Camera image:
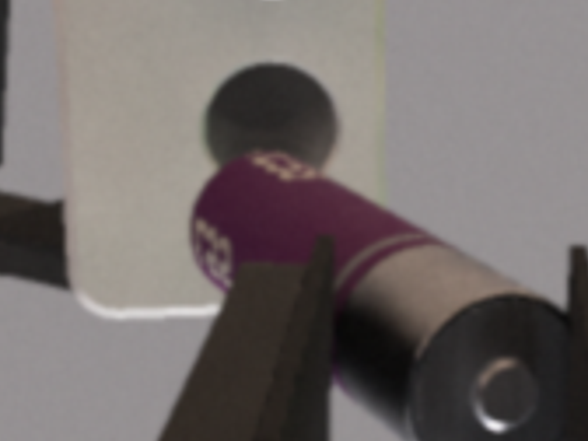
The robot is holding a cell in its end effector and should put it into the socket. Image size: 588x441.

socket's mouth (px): (271, 128)
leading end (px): (260, 224)
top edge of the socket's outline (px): (269, 63)
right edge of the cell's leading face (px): (329, 216)
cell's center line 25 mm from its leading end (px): (361, 294)
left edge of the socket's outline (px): (204, 130)
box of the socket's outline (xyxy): [204, 63, 337, 192]
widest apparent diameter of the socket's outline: 133 px
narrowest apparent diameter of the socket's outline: 129 px
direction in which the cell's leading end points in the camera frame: [-0.43, -0.22, 0.88]
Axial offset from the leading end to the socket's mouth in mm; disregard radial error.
Can't tell exactly when looking along the axis: roughly 32 to 54 mm. A look from the side would settle it.
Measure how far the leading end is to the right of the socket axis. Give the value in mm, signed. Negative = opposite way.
-3.1
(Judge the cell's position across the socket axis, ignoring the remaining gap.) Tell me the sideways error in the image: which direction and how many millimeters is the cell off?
Left, 3.1 mm
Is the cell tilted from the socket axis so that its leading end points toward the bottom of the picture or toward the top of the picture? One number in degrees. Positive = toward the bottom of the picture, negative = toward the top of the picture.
1
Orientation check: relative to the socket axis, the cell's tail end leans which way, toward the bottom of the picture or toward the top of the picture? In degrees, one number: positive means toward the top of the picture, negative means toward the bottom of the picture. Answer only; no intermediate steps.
1
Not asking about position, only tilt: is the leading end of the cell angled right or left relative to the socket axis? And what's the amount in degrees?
17° left
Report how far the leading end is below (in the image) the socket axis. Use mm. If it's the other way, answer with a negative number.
-0.3
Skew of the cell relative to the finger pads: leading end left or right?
left
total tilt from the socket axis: 17°
